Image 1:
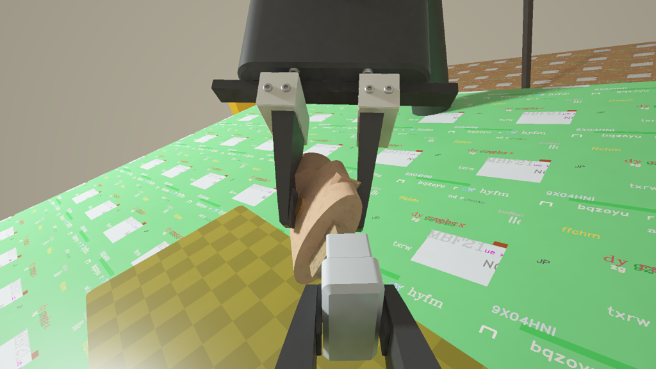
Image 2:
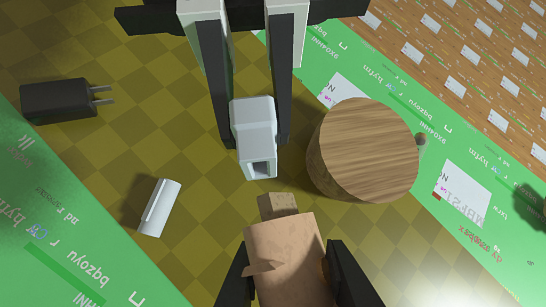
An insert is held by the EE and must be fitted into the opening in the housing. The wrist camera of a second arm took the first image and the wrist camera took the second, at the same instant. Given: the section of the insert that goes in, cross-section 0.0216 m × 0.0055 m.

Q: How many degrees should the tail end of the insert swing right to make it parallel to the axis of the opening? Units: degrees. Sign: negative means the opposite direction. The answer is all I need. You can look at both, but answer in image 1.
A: 8
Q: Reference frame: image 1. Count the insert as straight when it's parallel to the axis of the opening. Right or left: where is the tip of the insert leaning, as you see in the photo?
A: right
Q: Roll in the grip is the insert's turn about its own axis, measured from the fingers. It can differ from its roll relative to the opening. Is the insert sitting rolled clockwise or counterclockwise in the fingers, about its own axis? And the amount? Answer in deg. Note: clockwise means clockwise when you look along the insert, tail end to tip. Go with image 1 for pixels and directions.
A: counterclockwise, 28 degrees
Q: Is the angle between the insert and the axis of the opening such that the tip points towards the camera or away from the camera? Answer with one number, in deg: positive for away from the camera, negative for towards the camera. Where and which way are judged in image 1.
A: 0
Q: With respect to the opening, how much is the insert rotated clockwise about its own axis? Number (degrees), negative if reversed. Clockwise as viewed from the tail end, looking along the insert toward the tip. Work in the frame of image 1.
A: -29
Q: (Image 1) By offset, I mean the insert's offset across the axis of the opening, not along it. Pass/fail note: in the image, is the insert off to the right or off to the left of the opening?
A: Off to the left
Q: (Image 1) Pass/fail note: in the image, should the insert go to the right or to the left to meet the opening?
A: To the right
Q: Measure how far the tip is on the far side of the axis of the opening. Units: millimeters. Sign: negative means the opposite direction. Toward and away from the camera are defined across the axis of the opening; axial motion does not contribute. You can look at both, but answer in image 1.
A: 4.9
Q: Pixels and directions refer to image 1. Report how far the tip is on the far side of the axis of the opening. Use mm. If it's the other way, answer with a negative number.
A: 4.9
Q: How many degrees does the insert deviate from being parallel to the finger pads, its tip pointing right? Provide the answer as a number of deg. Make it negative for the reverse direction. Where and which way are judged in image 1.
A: 15
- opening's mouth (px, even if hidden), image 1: [346, 266]
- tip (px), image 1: [330, 259]
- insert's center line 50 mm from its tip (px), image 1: [314, 192]
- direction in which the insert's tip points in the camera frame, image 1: [0.16, 0.48, -0.86]
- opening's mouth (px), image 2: [259, 170]
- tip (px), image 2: [275, 194]
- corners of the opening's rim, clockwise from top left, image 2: [249, 163], [266, 161], [268, 176], [254, 178]
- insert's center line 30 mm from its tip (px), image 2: [298, 275]
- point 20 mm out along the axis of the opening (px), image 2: [265, 224]
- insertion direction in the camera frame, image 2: [-0.12, -0.94, 0.31]
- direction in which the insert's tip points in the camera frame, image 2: [-0.27, -0.92, 0.29]
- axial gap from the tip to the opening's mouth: 9.0 mm
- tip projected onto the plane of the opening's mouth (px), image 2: [273, 172]
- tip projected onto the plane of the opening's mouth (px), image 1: [331, 277]
